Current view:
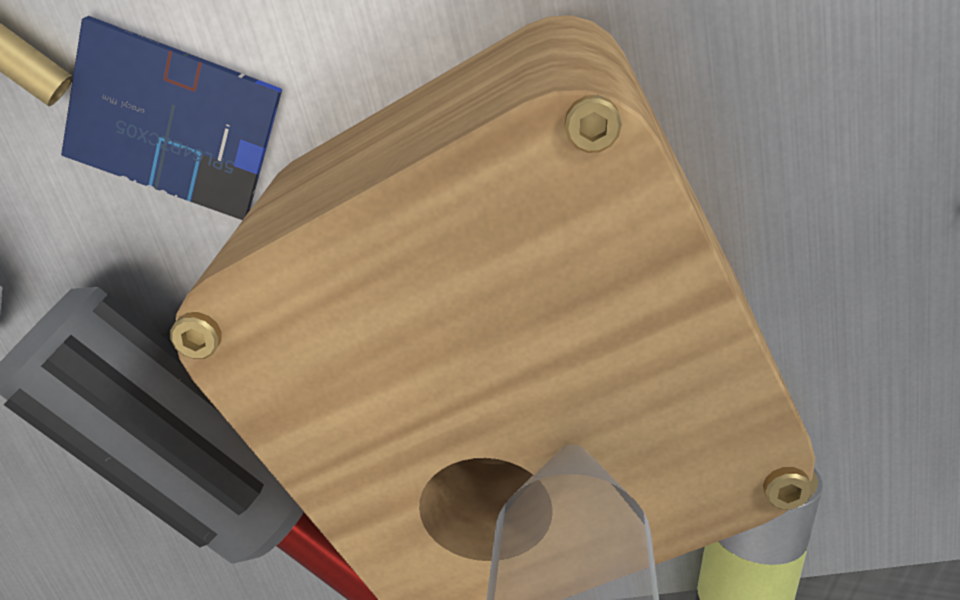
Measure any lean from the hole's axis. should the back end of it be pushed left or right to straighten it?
right
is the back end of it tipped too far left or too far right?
left
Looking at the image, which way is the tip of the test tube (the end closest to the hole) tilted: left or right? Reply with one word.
right
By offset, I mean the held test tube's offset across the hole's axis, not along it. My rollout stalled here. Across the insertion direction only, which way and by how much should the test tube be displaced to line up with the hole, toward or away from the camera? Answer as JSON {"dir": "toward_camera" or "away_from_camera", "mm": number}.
{"dir": "away_from_camera", "mm": 10.8}
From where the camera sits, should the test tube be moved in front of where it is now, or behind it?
behind
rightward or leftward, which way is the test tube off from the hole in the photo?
rightward
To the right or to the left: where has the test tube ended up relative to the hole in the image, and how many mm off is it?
To the right, 11.8 mm
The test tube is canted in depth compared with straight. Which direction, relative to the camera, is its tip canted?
Away from the camera
